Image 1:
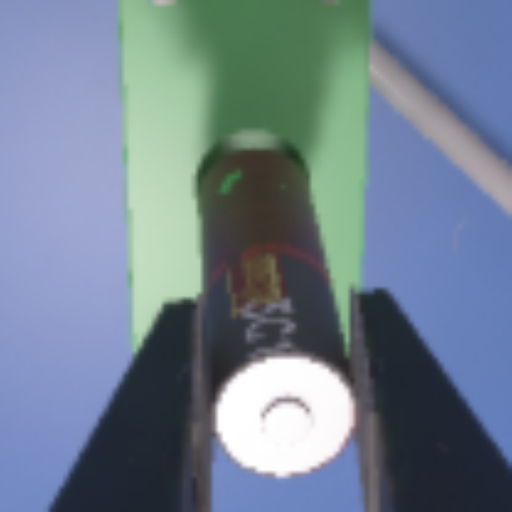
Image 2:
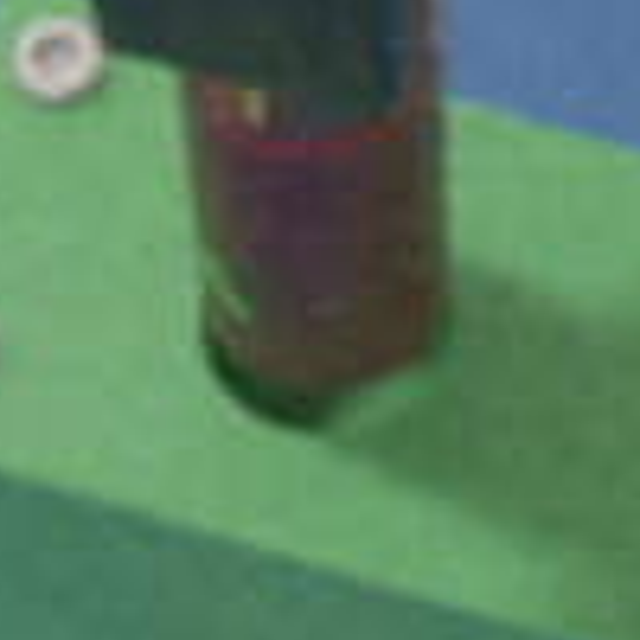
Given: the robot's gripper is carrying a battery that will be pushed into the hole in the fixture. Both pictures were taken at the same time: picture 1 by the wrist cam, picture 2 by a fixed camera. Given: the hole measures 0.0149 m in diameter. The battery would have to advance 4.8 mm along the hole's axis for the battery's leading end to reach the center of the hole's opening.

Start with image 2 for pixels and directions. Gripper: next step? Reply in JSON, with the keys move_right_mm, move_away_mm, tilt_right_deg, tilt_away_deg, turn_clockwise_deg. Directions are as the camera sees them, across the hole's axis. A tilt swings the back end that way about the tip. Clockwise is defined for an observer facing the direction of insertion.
{"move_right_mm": -0.2, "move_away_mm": 0.1, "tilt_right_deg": 0, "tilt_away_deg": 0, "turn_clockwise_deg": 0}
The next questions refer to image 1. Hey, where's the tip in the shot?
(254, 200)
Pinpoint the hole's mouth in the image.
(252, 185)
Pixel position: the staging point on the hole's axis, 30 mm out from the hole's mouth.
(268, 296)
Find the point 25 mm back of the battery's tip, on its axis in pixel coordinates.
(268, 294)
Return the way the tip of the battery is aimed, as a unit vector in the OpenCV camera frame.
[-0.07, -0.44, 0.89]
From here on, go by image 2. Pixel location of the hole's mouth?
(326, 319)
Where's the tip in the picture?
(326, 281)
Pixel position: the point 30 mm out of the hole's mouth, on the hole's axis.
(305, 55)
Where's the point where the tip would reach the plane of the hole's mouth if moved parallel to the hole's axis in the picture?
(329, 320)
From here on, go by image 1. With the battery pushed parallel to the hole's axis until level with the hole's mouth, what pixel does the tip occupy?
(252, 184)
